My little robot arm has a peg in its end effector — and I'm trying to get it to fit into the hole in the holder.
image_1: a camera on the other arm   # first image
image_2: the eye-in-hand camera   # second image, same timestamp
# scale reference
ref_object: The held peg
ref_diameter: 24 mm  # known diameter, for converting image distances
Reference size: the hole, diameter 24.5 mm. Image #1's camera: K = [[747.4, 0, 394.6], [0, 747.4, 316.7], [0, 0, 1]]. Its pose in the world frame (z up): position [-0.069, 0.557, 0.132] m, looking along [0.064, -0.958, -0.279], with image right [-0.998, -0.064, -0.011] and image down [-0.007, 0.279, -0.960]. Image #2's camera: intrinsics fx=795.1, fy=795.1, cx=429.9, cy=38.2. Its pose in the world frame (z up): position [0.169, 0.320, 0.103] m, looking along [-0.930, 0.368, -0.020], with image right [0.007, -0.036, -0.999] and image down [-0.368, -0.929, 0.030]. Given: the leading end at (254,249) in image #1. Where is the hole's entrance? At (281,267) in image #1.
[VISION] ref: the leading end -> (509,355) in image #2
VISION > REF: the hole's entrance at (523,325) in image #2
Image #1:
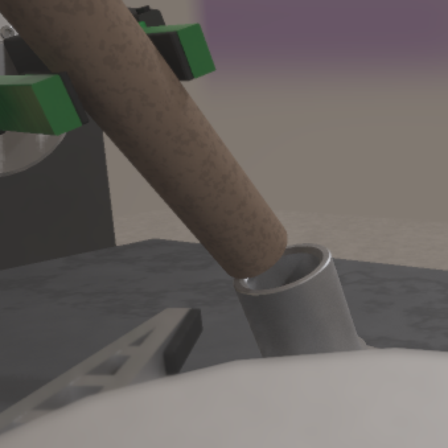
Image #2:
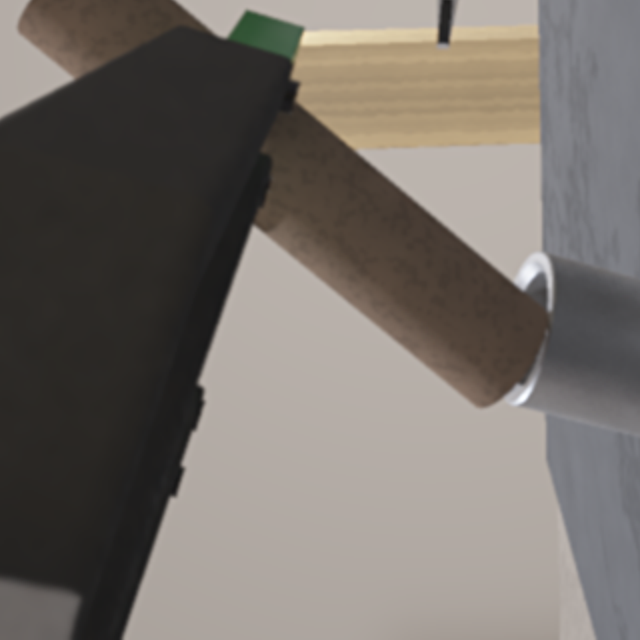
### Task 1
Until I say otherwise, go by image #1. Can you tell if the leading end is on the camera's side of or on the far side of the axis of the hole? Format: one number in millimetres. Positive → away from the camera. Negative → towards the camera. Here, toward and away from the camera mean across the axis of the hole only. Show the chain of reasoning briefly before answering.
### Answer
Image #1: leading end at (254,249), hole at (281,267)
Image #2: leading end at (509,355), hole at (523,325)
Let g be the gap along the axis, d the offset away from image #1's camera, and s the offset to the right in image #1
s ≈ -6.1 mm
In image #1 it looks 8.4 mm out along the axis: 0.92 g + 0.4 d + 0.01 s = 8.4
In image #2 it looks 6.5 mm across the axis (down is positive): 0.92 d + 0.4 s = 6.5
Solving: g = 5.0 mm, d = 9.7 mm
Answer: 9.7
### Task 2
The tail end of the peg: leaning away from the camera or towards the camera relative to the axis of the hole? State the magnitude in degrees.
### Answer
towards, 20 deg
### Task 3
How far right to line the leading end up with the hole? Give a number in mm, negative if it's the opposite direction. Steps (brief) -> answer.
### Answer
Leading end at (254,249), hole at (281,267)
Gap along the axis ≈ 4.9 mm
Pushed straight in, it lands at (259,262)
Its miss has a component of 18.8 px left
Scale that way ≈ 3.1 px/mm
Offset = 18.8 / 3.1 = 6.1 mm
Answer: 6.1
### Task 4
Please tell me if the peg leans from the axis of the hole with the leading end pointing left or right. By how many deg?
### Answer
right, 13 deg
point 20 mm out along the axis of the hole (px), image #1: (261,210)
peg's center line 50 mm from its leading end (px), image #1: (167,138)
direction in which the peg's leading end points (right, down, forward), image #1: [0.34, 0.54, 0.77]
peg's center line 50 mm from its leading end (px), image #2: (322,201)
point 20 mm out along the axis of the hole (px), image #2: (437,302)
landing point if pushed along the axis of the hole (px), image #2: (531,361)
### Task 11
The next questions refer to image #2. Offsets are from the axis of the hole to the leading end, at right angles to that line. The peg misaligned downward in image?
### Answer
Yes
